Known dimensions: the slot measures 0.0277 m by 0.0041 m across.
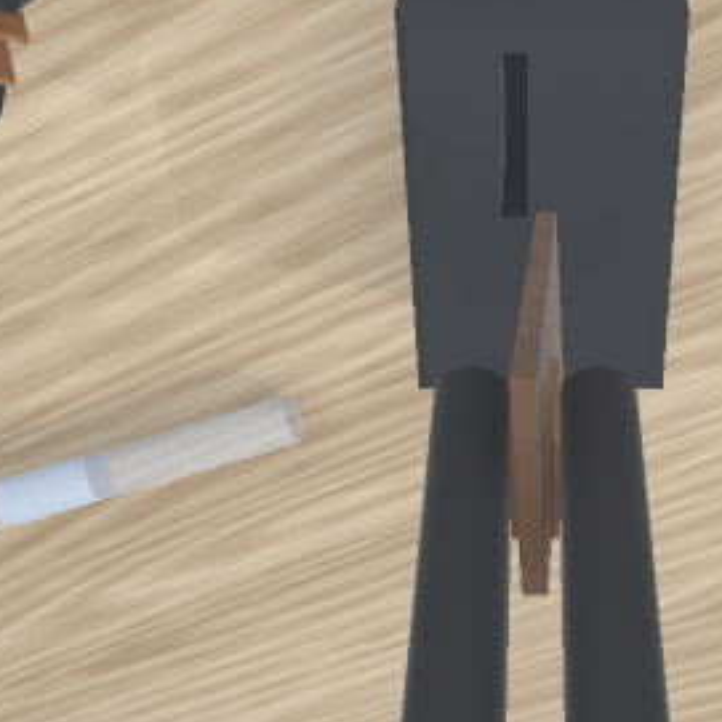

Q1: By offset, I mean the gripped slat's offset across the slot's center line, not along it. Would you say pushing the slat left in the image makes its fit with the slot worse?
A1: No
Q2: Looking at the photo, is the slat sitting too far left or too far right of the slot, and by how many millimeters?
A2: Too far right, 6 mm
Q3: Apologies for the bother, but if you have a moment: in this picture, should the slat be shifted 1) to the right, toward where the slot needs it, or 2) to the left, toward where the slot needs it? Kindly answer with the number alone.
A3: 2
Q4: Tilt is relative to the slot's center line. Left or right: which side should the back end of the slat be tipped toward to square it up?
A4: Right
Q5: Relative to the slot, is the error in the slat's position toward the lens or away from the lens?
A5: Away from the lens
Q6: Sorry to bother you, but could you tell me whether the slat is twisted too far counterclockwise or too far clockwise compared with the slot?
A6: Counterclockwise
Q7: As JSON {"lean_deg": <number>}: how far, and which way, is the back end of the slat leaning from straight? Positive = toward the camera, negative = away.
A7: {"lean_deg": 14}
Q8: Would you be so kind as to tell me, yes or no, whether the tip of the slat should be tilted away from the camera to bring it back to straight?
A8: No
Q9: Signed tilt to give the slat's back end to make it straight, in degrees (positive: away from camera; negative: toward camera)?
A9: +14°
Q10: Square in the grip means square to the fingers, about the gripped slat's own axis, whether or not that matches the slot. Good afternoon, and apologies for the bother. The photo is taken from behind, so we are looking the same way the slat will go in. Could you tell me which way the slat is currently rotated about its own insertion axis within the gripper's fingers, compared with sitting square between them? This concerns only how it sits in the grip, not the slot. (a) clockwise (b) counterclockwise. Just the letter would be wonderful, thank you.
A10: b
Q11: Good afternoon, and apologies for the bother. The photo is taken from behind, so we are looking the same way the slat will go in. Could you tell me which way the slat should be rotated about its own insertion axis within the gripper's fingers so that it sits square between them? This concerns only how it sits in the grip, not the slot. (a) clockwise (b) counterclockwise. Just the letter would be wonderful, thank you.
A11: a
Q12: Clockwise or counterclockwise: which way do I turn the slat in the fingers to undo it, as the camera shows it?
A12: clockwise
